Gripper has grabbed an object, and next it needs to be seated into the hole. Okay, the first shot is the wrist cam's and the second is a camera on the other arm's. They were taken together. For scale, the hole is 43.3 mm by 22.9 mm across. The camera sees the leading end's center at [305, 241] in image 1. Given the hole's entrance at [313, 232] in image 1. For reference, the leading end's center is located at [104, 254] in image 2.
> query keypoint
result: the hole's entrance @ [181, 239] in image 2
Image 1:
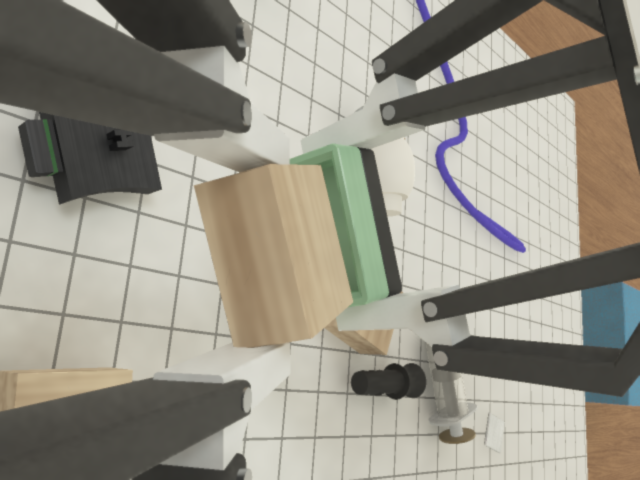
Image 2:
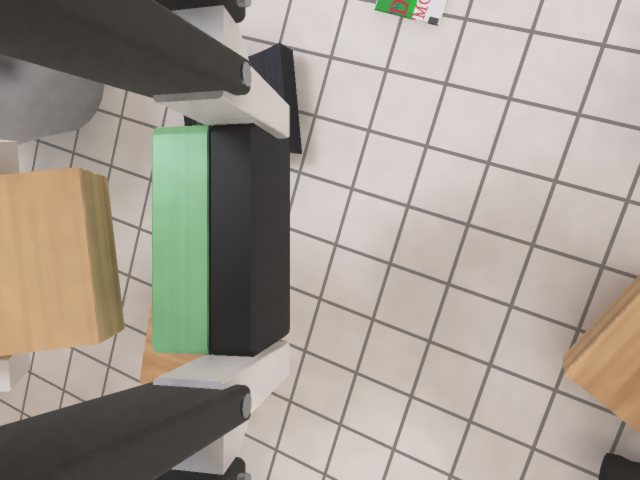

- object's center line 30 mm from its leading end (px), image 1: [264, 255]
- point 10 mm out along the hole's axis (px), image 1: [294, 233]
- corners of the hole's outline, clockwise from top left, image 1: [273, 177], [328, 158], [355, 292], [298, 302]
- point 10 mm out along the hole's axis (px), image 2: [145, 239]
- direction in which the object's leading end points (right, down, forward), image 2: [0.99, -0.11, 0.06]
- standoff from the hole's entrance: 16.5 mm
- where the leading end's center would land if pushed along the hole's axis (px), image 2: [166, 254]
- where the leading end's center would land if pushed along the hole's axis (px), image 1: [335, 237]
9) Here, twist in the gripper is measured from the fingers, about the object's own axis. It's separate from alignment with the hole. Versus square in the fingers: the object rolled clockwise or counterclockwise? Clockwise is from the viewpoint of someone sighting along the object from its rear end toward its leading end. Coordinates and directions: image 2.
counterclockwise
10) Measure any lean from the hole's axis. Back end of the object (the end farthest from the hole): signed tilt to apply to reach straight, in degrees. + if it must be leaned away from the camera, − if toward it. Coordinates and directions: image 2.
15°
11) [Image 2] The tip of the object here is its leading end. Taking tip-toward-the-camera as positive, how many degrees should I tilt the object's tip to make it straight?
15 degrees
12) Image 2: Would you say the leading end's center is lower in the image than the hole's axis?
yes
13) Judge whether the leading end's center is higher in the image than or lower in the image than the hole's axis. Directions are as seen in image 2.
lower
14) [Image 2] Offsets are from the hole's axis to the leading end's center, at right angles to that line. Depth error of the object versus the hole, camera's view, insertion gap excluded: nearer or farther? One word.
nearer
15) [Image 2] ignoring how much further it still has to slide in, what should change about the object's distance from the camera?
make it farther
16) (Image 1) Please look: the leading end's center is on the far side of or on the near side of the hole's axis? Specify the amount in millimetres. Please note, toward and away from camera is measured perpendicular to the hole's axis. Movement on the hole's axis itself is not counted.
near side, 8.6 mm
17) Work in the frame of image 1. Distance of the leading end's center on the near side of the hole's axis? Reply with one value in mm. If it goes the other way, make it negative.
8.6
